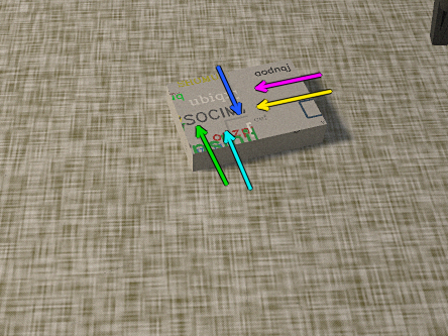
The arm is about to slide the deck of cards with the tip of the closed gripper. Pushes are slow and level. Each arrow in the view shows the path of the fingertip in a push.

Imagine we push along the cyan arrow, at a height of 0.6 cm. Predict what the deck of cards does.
It slides, and turns clockwise by about 20° (seen from above).
